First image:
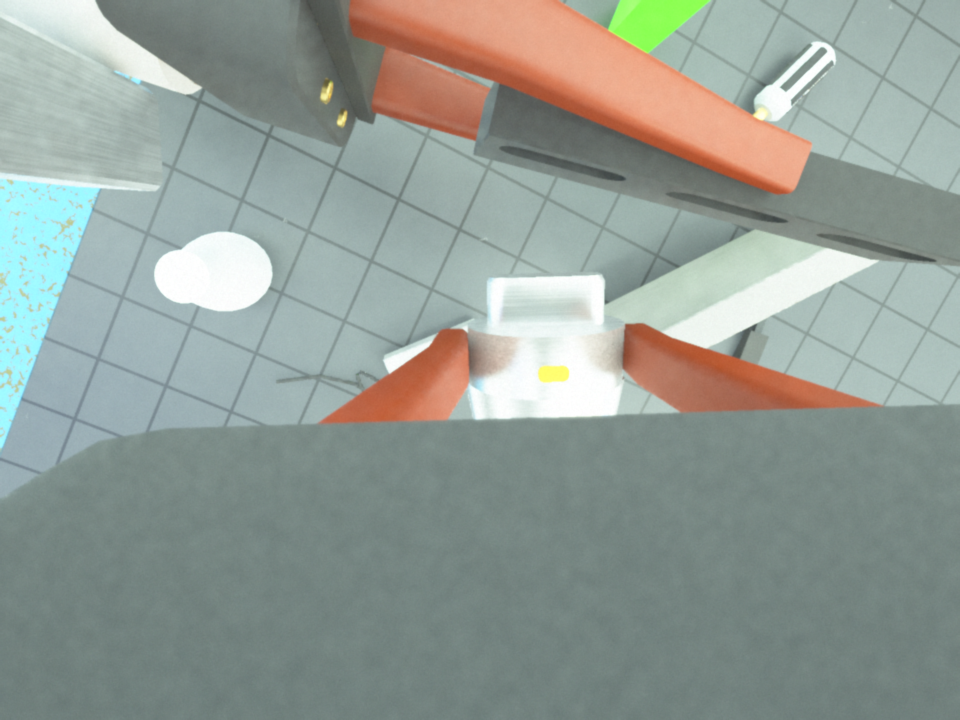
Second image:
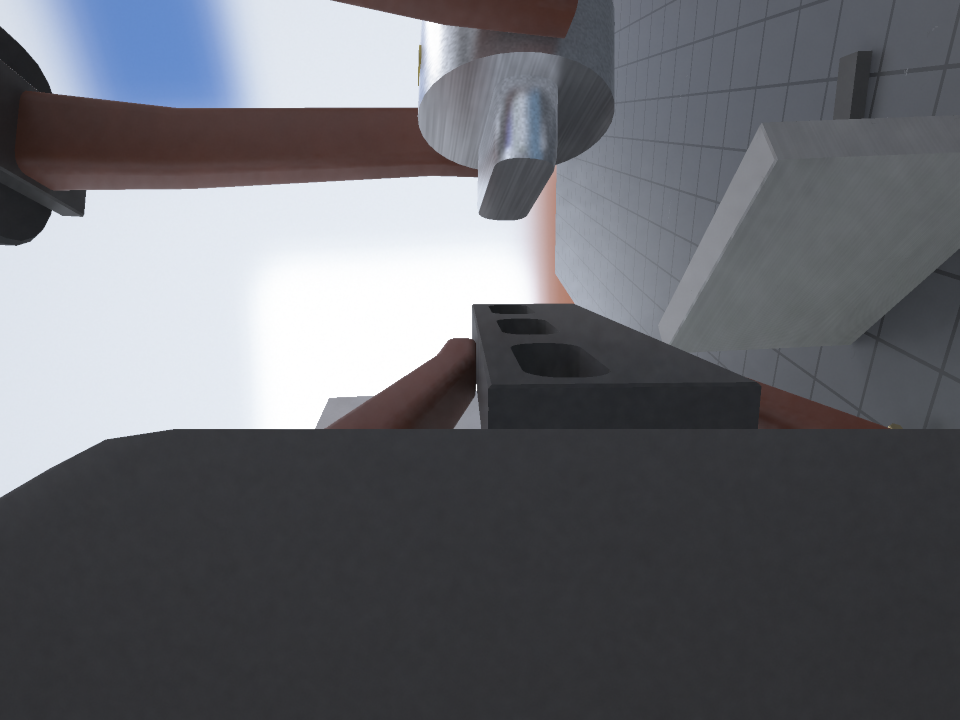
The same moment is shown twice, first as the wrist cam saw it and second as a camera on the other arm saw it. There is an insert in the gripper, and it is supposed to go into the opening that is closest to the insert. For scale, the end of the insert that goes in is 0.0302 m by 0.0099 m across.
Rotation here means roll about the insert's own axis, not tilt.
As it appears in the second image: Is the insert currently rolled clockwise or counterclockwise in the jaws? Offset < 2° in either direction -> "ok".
ok
